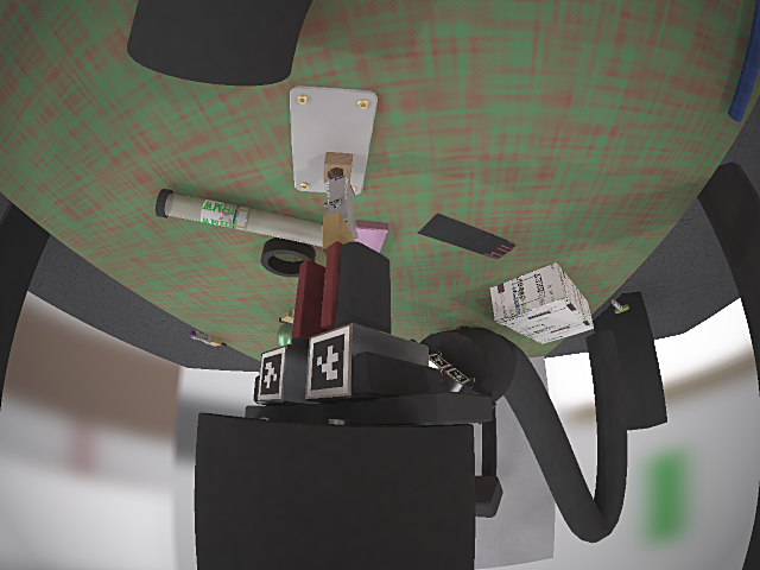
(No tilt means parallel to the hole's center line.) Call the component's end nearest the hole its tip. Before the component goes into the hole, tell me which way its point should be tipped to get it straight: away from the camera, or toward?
Toward
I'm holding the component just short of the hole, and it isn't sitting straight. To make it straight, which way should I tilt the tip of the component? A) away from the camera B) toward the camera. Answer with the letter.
B
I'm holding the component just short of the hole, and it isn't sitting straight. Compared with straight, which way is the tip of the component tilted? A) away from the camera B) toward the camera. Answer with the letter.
A
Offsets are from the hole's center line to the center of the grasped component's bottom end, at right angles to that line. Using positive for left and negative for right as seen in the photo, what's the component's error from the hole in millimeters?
-1.4 mm
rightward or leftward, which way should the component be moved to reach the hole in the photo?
leftward
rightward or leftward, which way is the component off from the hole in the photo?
rightward
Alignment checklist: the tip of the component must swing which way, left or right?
right
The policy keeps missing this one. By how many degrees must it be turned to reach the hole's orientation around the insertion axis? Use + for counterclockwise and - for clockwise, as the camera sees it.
-25°
